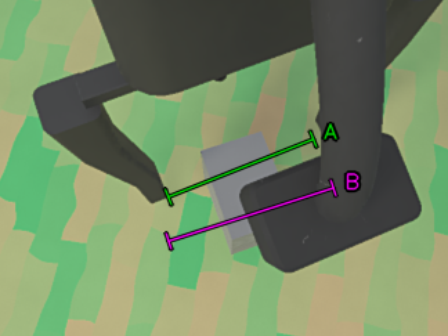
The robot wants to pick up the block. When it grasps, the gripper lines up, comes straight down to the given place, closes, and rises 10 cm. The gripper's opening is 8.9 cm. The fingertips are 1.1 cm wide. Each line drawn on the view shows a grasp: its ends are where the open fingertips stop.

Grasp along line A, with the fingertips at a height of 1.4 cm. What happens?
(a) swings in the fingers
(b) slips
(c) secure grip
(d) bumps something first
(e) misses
c
